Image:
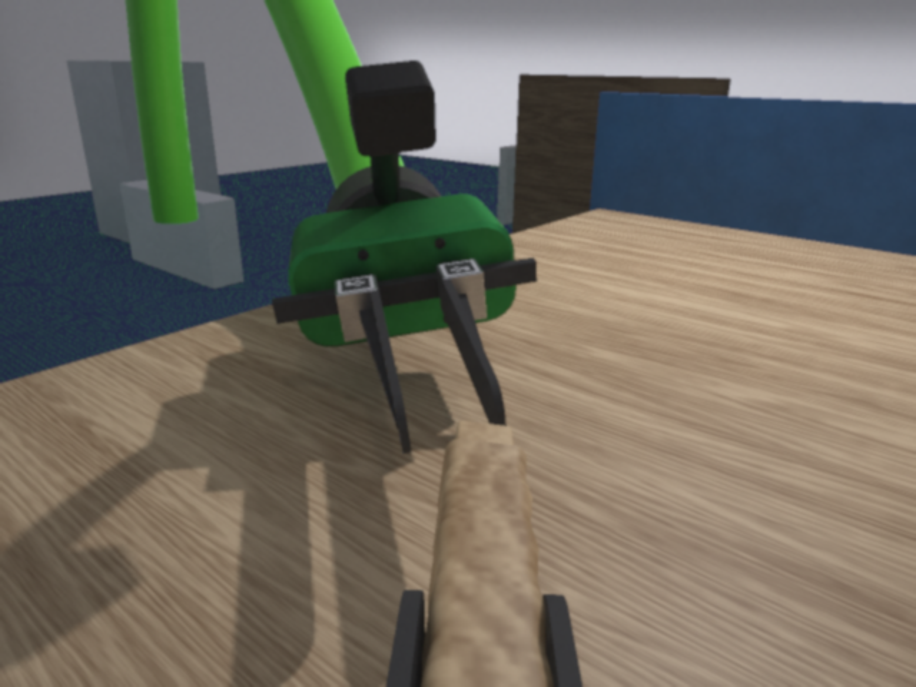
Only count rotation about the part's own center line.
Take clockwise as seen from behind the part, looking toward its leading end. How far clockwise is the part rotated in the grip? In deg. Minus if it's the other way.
+7
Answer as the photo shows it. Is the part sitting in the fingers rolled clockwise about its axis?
Yes
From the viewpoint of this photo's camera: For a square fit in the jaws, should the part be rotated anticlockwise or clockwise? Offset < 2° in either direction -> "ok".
Anticlockwise
